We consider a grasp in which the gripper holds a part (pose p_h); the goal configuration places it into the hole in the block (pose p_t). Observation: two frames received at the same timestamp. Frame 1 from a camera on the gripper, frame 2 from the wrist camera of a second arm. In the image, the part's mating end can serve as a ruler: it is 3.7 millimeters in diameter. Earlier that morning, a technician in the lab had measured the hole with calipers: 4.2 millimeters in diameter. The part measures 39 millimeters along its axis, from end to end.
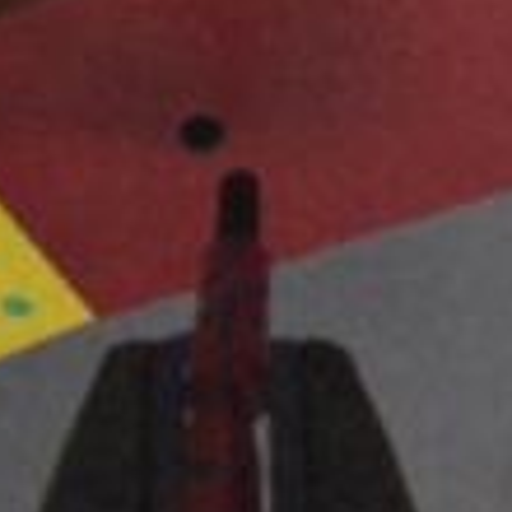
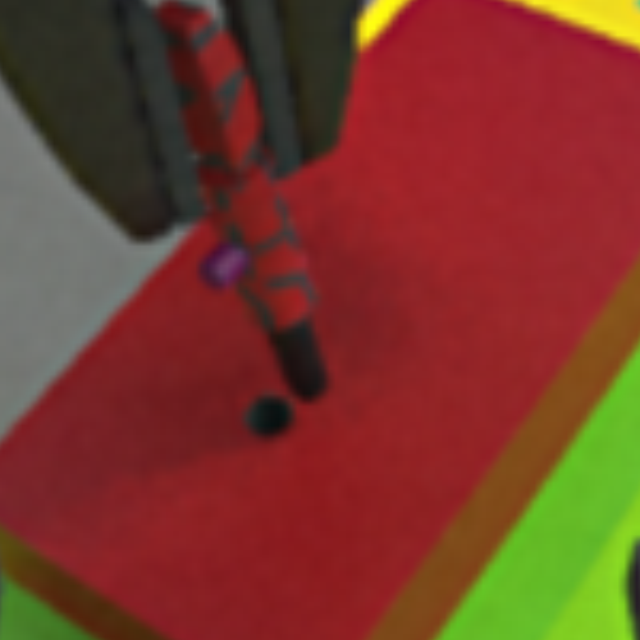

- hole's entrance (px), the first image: (201, 133)
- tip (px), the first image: (240, 184)
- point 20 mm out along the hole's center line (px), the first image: (198, 311)
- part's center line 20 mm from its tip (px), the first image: (230, 351)
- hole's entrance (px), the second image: (269, 415)
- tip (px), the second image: (309, 385)
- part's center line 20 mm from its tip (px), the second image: (248, 214)
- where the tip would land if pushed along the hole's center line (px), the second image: (315, 414)
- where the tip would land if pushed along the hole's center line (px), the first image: (239, 150)

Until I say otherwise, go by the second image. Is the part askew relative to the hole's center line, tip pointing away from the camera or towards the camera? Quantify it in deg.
6° towards

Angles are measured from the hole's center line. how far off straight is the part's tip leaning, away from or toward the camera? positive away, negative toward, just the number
-6°

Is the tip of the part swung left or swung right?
It's swung right.

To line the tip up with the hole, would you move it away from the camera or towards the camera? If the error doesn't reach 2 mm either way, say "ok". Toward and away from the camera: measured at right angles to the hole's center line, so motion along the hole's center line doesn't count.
ok

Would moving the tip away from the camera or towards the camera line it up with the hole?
away

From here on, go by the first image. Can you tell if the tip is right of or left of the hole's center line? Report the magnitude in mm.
3.4 mm right

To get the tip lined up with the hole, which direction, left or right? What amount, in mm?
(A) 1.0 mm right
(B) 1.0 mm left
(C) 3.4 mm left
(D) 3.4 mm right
C

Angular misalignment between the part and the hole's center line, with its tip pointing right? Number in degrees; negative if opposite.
3
